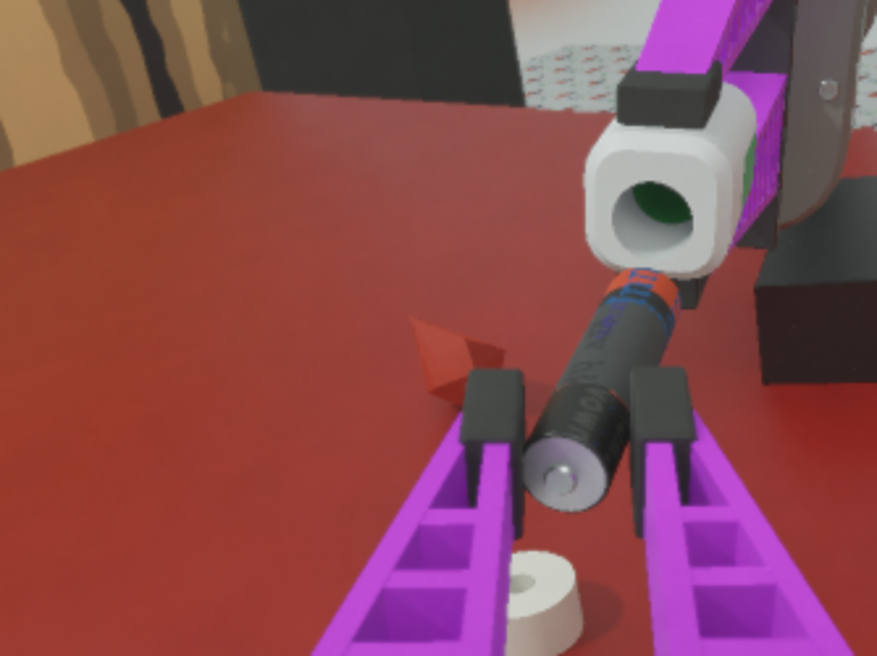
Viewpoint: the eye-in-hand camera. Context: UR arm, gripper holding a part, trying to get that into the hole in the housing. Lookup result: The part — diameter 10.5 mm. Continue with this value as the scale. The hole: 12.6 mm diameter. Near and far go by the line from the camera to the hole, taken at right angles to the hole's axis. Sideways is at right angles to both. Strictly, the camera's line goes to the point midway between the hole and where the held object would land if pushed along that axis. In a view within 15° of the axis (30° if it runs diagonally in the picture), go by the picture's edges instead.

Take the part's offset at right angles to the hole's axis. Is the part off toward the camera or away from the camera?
away from the camera

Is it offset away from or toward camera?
Away
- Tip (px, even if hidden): (644,301)
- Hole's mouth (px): (652,221)
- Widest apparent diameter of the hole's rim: 83 px
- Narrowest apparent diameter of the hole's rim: 77 px
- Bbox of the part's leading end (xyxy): [609, 267, 680, 334]
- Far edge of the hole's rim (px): (635,255)
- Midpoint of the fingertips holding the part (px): (577,417)
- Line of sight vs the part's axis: 27.9°
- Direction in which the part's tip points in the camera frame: [0.25, -0.54, 0.80]
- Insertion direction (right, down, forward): [0.25, -0.54, 0.80]

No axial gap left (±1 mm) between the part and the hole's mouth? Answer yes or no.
No
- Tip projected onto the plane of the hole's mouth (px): (671,243)
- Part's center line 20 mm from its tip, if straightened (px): (612,370)
